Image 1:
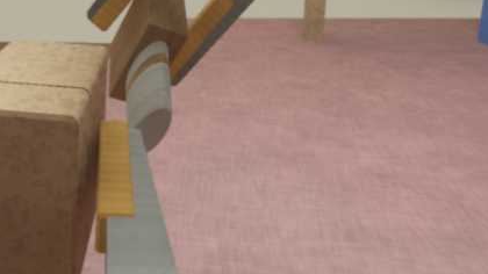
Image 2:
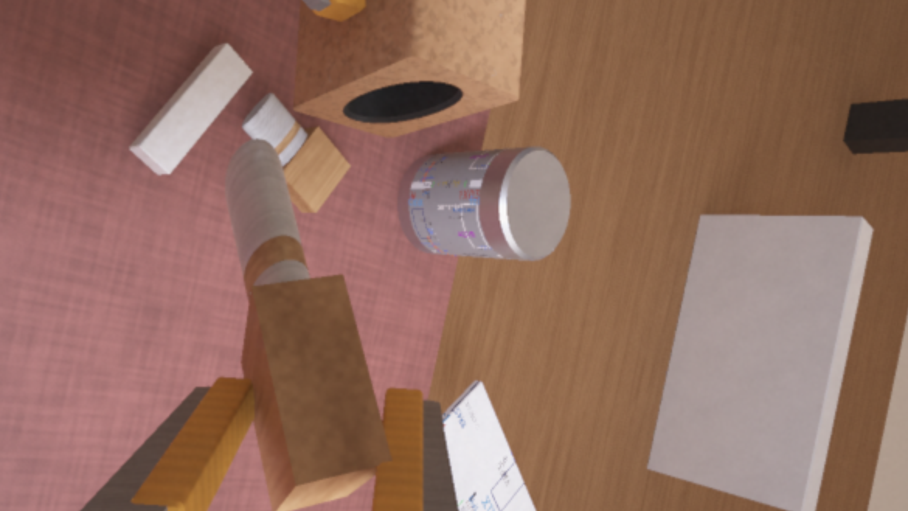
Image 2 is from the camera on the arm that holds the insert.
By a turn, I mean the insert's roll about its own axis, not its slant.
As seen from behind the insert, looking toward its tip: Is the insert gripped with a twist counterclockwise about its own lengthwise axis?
no
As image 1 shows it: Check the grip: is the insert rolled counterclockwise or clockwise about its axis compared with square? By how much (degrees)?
counterclockwise, 14°
